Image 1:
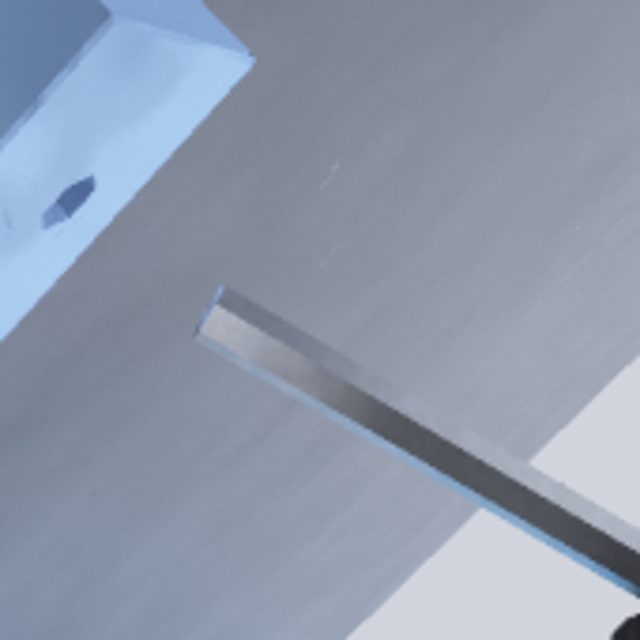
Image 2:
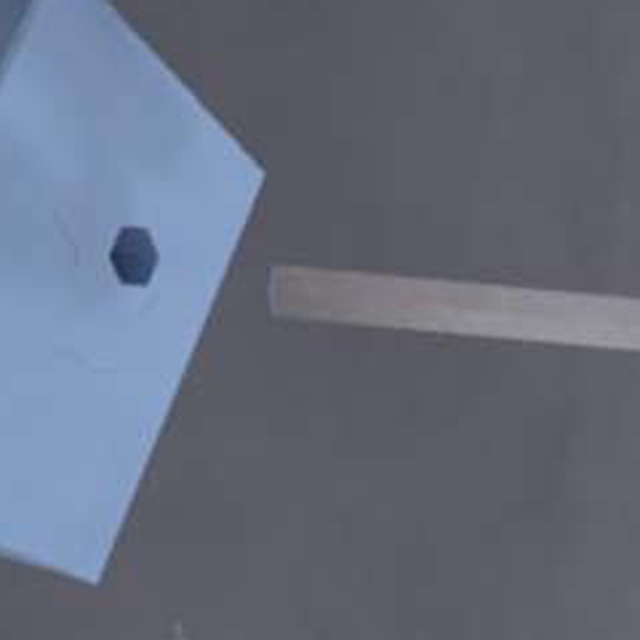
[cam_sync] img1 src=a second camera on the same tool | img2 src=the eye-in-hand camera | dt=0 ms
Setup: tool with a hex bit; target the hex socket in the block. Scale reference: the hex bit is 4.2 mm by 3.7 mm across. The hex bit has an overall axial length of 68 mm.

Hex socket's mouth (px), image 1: (69, 202)
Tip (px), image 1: (206, 310)
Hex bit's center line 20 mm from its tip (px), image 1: (464, 462)
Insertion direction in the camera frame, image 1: [-0.69, -0.72, 0.08]
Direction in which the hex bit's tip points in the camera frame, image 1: [-0.85, -0.49, -0.18]
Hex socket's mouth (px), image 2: (134, 257)
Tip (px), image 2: (276, 290)
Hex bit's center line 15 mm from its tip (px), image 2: (473, 308)
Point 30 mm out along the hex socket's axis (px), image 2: (477, 310)
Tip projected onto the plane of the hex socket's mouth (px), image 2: (168, 273)
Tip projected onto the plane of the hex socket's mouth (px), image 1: (98, 196)
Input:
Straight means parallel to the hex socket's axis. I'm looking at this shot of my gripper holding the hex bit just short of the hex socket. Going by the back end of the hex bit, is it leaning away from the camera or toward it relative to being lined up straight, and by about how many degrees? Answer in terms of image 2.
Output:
Away from the camera, 22°
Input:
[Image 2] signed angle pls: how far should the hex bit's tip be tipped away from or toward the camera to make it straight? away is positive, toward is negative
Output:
+22°
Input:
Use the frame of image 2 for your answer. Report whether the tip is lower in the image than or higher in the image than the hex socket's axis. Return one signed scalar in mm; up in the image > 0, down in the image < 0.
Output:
-0.8
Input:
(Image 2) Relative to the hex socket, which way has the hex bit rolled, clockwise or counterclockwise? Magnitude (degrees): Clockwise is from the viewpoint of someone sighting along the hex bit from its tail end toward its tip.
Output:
2° clockwise
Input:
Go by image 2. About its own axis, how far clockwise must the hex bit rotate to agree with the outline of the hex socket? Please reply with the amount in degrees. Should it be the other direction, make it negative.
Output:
-2
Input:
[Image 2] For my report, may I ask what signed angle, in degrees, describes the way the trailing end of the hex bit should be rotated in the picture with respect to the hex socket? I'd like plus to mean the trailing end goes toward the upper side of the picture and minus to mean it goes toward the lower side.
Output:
-4°
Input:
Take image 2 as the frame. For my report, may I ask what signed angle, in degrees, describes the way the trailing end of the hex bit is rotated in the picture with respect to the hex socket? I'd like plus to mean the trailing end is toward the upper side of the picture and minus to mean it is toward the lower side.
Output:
+4°
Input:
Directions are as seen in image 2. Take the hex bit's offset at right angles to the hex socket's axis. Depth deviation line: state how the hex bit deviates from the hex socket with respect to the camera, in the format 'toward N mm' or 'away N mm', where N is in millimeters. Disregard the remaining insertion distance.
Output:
away 3.6 mm
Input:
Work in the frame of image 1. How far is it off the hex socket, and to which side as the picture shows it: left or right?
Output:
1.7 mm to the right
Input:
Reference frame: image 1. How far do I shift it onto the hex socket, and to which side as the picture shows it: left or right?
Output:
1.7 mm to the left
